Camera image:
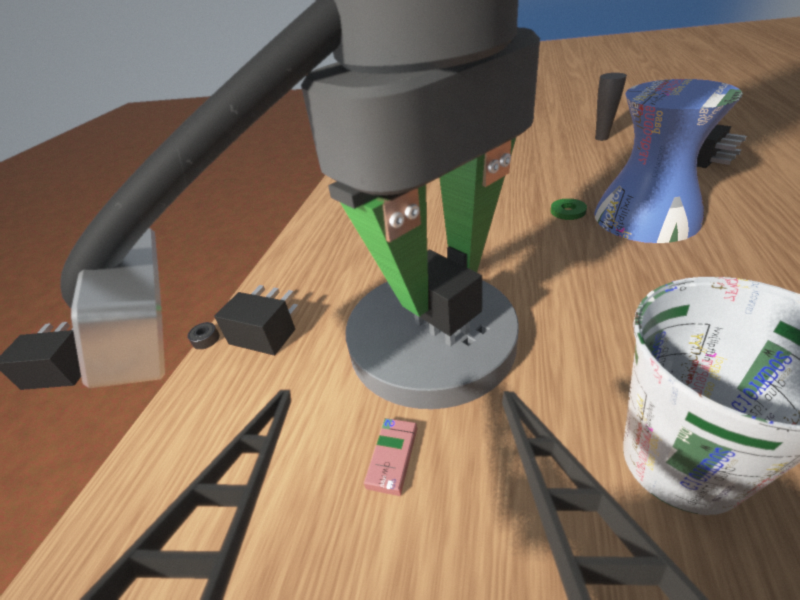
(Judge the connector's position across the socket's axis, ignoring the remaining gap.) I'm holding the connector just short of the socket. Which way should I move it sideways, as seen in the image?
Right.
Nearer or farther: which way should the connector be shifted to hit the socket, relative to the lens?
Farther
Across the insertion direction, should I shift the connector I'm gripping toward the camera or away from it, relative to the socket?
I should shift it away from the camera.
